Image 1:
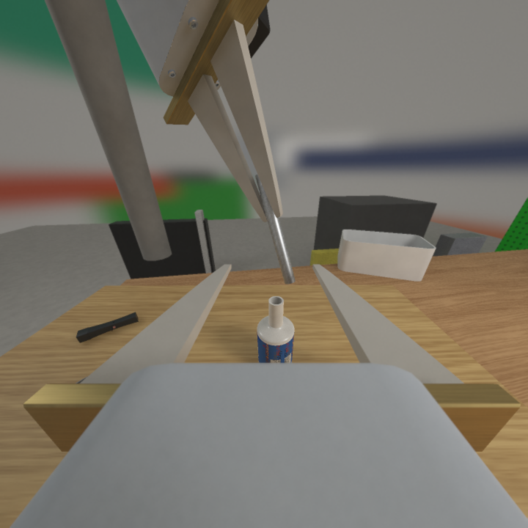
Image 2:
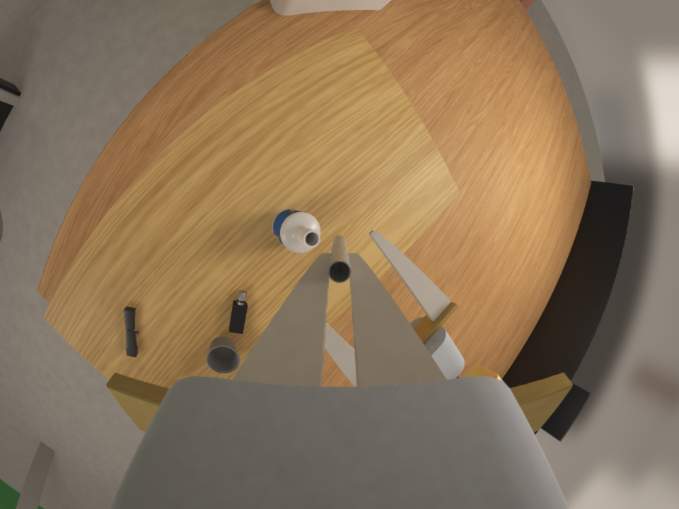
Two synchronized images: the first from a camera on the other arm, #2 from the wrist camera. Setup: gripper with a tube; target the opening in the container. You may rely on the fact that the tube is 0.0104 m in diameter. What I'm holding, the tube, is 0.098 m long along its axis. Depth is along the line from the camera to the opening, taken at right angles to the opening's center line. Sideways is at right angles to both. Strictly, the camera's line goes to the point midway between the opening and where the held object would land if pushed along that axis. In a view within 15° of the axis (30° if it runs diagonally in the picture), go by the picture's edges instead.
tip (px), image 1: x=290, y=282
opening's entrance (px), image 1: x=276, y=300
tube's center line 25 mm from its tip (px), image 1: x=283, y=256
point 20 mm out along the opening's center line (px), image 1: x=276, y=284
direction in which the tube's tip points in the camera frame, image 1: [0.27, 0.95, 0.16]
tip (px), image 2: x=339, y=241
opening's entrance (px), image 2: x=312, y=239
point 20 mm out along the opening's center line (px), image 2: x=319, y=243
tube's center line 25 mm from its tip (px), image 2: x=339, y=246
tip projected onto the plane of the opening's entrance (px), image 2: x=327, y=236
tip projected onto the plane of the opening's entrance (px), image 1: x=288, y=305
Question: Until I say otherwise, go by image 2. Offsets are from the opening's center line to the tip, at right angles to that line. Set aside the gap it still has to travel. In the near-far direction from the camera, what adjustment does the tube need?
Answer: Move it nearer the camera.
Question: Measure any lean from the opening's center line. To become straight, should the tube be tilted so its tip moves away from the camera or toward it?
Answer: It should be tilted so its tip moves toward the camera.
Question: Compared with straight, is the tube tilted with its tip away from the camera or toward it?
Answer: It's tilted with its tip away from the camera.
